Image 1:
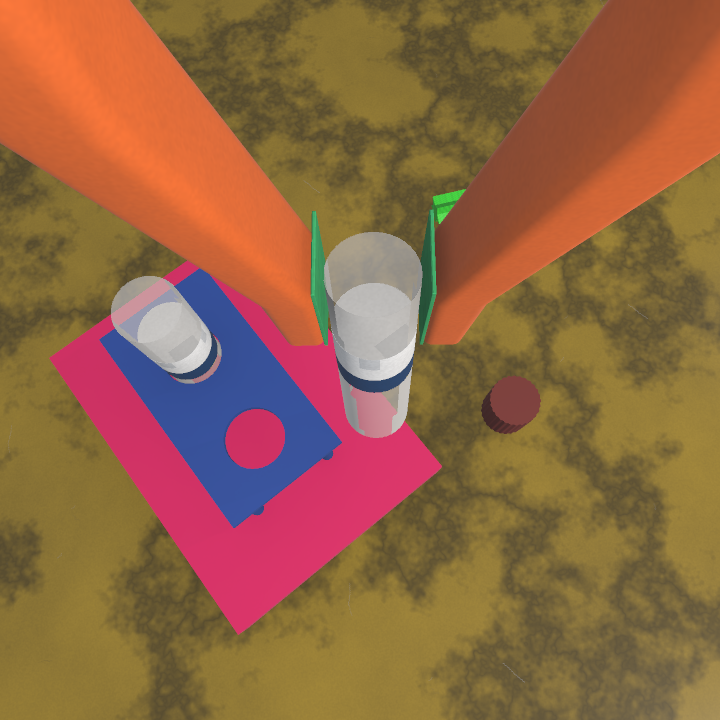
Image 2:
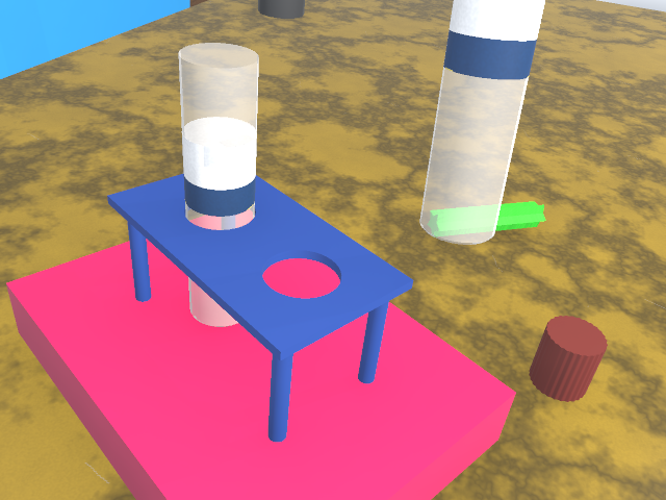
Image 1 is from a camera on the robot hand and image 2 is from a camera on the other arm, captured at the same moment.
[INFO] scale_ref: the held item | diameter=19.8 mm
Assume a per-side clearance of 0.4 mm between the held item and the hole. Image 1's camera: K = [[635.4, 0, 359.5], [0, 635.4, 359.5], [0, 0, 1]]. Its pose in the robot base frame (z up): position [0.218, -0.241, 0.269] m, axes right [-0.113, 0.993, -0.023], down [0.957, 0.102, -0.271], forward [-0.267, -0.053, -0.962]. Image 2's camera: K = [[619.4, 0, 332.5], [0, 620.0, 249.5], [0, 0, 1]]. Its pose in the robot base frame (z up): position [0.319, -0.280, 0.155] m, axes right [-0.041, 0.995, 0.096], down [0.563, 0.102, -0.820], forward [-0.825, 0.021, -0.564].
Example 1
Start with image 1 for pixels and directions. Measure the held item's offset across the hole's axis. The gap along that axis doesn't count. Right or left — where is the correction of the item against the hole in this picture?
Left

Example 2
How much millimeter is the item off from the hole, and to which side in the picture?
40.7 mm to the right

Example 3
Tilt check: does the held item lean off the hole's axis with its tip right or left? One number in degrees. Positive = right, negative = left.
1

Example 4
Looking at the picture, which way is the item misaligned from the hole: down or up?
Up

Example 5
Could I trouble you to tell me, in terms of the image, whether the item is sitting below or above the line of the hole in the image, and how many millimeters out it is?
Above, 7.5 mm

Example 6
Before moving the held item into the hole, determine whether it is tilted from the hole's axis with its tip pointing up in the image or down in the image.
down

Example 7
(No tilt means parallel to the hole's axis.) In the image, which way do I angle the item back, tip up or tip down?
Tip up
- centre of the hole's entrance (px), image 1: (254, 437)
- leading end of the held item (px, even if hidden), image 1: (376, 408)
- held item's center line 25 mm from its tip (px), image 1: (375, 380)
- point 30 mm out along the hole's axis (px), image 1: (235, 421)
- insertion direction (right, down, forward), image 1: [0.02, 0.27, 0.96]
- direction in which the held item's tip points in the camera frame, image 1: [0.03, 0.40, 0.92]
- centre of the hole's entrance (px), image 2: (302, 273)
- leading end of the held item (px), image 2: (456, 229)
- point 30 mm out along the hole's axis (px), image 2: (310, 169)
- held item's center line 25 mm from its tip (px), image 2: (473, 138)
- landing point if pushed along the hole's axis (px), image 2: (448, 261)
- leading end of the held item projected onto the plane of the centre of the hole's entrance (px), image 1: (376, 415)
